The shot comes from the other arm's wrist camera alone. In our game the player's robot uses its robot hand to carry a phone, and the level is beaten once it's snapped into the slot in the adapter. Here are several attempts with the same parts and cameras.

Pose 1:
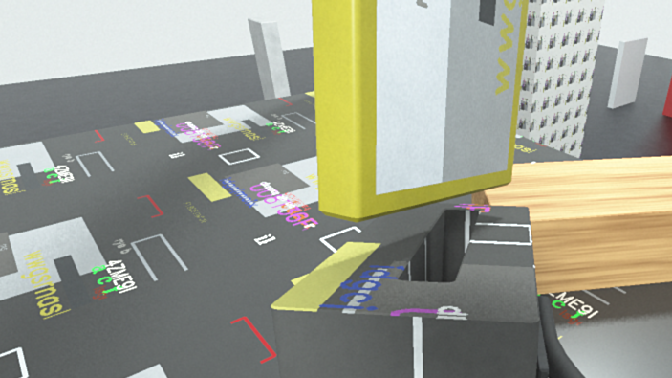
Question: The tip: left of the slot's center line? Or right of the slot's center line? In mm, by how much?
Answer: left, 3 mm

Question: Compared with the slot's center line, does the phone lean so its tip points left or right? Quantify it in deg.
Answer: left, 2.8°

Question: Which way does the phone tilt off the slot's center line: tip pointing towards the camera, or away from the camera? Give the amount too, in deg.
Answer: away, 0.4°

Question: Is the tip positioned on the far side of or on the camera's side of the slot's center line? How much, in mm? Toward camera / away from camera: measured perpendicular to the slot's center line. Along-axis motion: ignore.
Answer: camera's side, 1 mm

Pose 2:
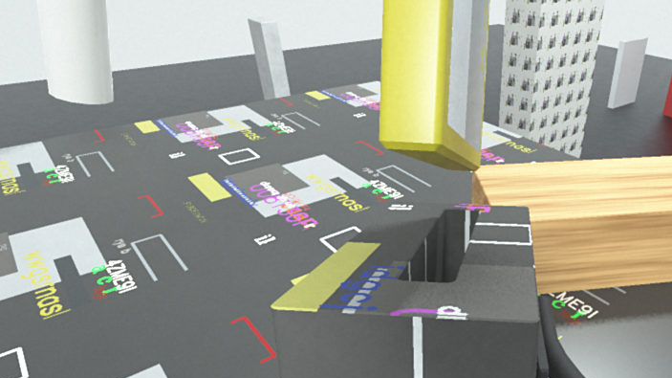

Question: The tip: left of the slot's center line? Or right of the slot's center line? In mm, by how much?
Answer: left, 1 mm

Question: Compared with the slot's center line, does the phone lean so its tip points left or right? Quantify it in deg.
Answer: left, 2.8°

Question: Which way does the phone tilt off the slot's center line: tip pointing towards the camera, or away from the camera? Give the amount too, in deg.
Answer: towards, 9.9°

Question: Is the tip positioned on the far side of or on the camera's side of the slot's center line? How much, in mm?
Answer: camera's side, 7 mm

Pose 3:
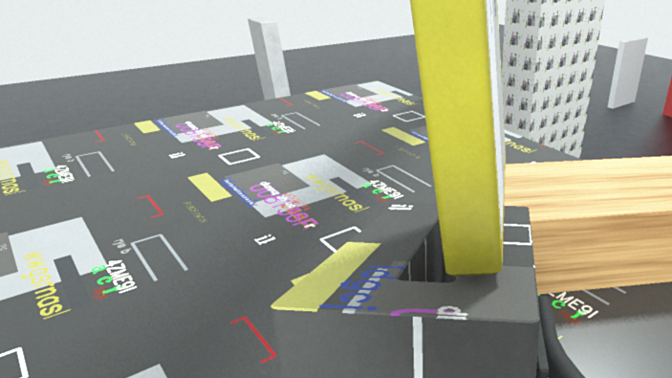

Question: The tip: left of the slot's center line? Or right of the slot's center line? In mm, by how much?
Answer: right, 9 mm

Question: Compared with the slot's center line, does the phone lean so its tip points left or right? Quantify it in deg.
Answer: right, 6.2°

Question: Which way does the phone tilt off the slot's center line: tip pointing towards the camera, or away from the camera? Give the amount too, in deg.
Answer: away, 11.8°

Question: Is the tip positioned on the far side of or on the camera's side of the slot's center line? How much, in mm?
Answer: camera's side, 4 mm
